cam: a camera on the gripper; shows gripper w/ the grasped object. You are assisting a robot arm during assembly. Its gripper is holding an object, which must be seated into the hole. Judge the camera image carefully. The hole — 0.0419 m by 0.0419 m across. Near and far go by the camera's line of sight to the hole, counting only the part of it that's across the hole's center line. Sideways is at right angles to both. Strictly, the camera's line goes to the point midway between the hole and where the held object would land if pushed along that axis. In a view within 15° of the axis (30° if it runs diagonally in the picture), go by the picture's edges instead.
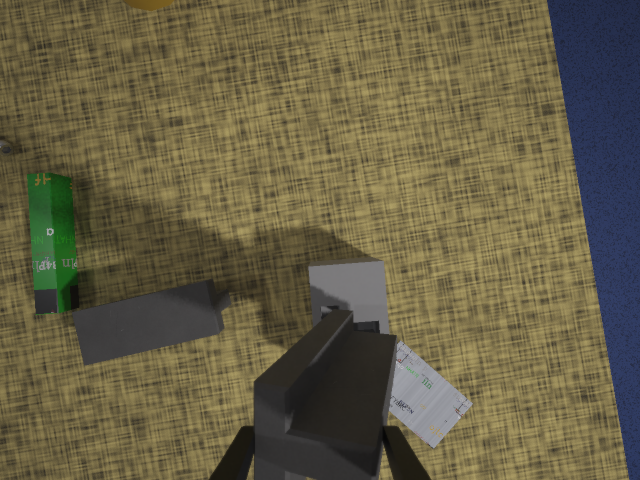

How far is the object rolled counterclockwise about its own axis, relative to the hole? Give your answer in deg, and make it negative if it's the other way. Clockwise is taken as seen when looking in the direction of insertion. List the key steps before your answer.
Across its tip, its midline runs from [335, 339] to [394, 345]
Matched to the hole, that would run from [336, 341] to [394, 343]
So it's rolled about 4° clockwise
=> -4

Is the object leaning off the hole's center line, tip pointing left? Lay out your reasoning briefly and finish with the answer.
Tip at [364, 342]
50 mm back along its center line: [348, 376]
If it were straight, that would be at [380, 377]
The difference has a component of 29.7 px left
At about 2.03 px/mm, that's 29.7 / 2.03 = 14.6 mm
Its tail end leans asin(14.6 / 50) = 17° that way, so its tip points right
=> no

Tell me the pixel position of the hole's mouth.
[351, 333]

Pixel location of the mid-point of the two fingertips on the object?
[320, 432]

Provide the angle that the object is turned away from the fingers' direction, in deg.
18°

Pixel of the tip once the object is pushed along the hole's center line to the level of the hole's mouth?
[360, 332]
